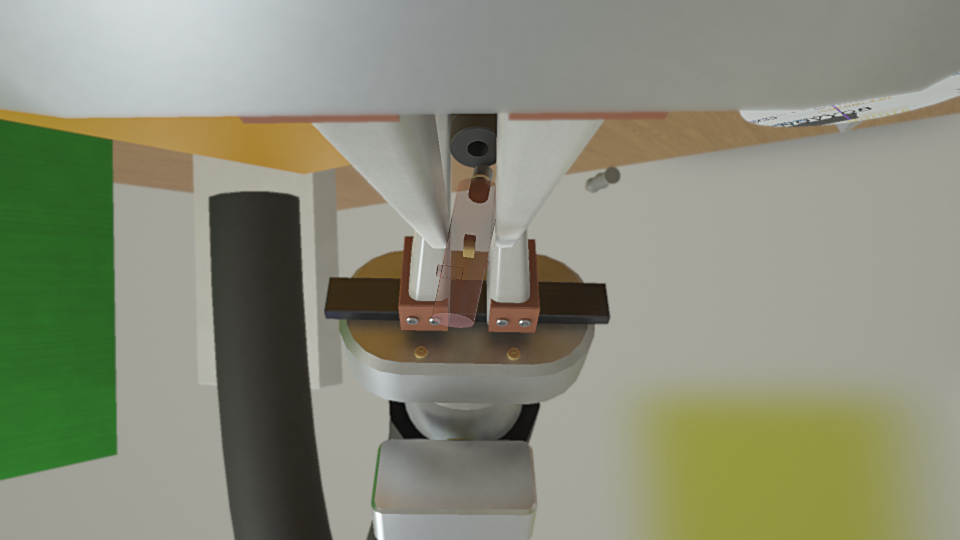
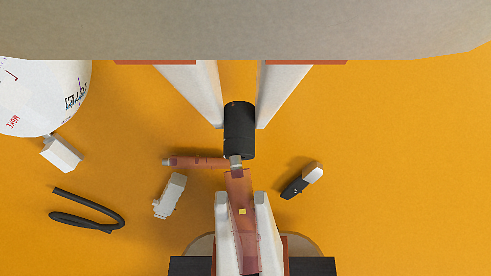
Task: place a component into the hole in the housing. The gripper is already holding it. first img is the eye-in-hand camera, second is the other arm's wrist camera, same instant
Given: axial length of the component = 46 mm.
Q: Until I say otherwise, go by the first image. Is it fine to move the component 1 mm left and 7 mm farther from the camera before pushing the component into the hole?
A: Not yet. That move goes the wrong way. Tilt the component's rear end 8.2 degrees right and 2.9 degrees farther from the camera, pivoting on its tip. Move the component 1 mm left and 7 mm closer to the camera. Then slide it straight in.
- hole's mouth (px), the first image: [477, 148]
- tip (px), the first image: [483, 171]
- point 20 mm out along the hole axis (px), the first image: [477, 210]
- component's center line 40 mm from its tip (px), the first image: [457, 297]
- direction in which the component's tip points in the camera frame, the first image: [0.14, -0.76, 0.63]
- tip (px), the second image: [234, 156]
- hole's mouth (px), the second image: [239, 157]
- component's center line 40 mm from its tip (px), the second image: [248, 256]
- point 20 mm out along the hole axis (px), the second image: [238, 204]
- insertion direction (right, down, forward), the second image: [0.00, -0.96, 0.26]
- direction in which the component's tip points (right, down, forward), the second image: [-0.14, -0.97, 0.22]
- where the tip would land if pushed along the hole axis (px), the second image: [234, 154]
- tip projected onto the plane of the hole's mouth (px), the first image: [483, 169]
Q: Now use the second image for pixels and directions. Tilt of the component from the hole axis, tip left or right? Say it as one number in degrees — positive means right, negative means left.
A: -8.4
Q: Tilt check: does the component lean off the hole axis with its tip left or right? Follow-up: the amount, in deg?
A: left, 8.4 degrees
